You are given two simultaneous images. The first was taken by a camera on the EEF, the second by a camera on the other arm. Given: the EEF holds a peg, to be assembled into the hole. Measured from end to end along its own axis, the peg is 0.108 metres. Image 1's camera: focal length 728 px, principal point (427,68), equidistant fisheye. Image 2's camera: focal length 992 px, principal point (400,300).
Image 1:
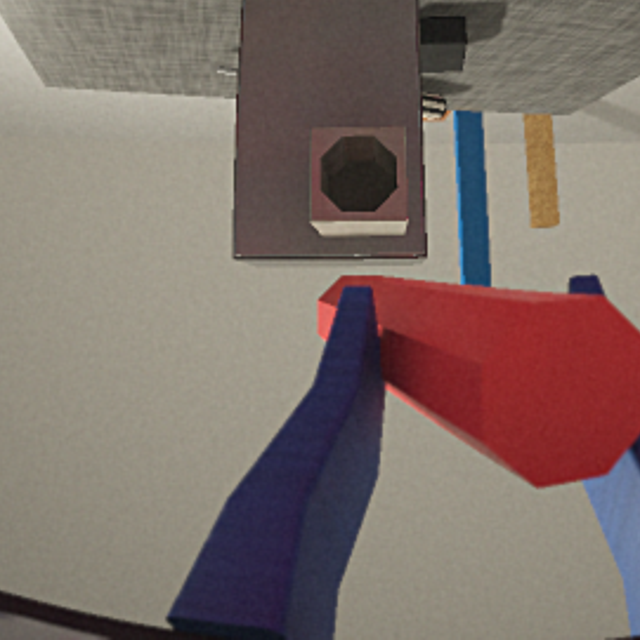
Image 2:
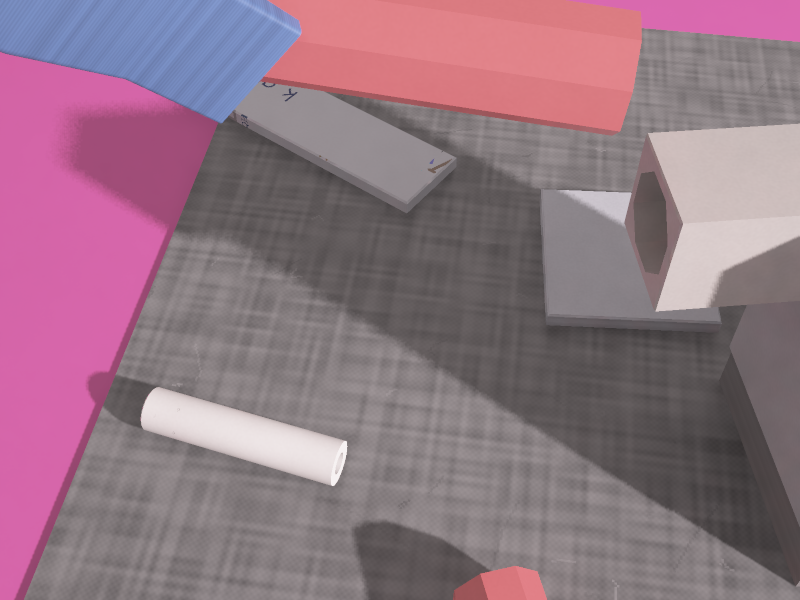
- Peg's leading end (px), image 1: (359,316)
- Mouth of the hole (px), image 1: (358,173)
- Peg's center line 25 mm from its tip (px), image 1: (383,326)
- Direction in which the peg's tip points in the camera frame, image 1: [-0.30, 0.24, 0.92]
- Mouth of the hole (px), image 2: (649,223)
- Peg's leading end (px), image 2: (626,75)
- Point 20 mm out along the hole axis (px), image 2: (555,229)
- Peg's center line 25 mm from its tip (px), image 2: (486,54)
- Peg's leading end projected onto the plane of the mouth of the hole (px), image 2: (692,71)
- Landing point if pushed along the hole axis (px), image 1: (360,315)
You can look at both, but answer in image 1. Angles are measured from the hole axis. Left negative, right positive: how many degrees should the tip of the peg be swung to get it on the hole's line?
14°
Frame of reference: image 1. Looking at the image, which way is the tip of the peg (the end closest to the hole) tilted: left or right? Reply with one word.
left
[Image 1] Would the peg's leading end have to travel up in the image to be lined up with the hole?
Yes
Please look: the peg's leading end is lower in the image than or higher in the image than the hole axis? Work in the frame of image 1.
Lower
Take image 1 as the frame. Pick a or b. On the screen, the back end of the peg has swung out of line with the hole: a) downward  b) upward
a
